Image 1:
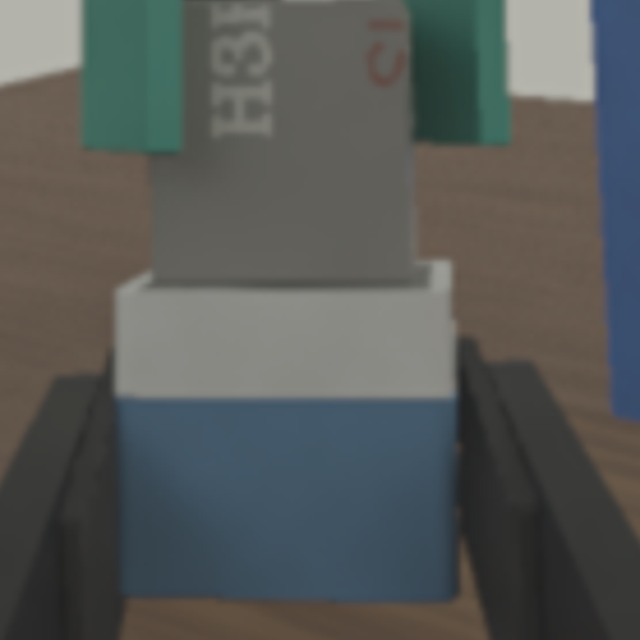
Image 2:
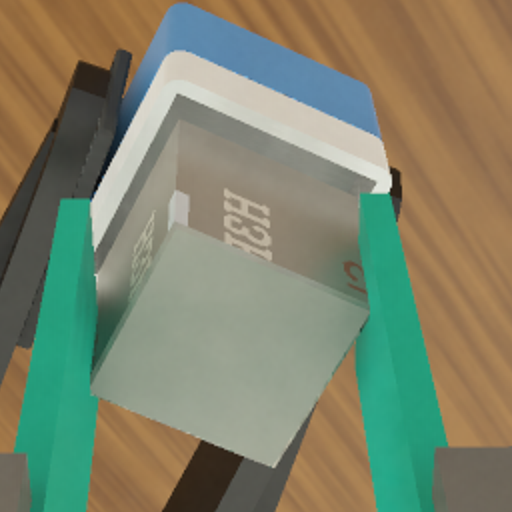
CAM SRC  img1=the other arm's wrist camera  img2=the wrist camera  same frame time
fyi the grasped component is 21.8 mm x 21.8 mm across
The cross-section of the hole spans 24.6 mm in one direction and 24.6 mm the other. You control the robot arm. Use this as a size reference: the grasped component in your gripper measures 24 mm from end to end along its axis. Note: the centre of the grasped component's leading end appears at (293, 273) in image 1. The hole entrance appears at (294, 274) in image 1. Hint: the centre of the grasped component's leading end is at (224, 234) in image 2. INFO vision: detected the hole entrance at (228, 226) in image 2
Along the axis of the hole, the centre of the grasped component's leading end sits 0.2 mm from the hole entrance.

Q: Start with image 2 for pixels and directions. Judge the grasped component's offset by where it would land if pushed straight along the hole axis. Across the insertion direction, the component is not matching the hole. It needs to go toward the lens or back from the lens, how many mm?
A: Toward the lens, 0.9 mm.
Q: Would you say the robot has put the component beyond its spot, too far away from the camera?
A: Yes
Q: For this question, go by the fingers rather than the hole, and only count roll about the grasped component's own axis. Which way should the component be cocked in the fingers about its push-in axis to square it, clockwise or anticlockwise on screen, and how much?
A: anticlockwise, 27.3°
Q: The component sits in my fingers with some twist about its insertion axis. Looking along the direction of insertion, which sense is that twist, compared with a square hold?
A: Clockwise
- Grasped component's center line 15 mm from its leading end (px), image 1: (289, 105)
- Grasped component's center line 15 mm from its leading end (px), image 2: (225, 303)
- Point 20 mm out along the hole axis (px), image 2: (231, 321)
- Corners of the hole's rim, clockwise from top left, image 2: (177, 92), (377, 181), (275, 348), (85, 269)
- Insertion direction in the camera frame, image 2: [0.03, -0.47, 0.88]
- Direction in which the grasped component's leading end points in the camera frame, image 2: [0.03, -0.47, 0.88]
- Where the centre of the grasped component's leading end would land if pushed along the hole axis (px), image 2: (224, 233)
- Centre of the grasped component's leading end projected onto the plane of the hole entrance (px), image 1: (293, 276)
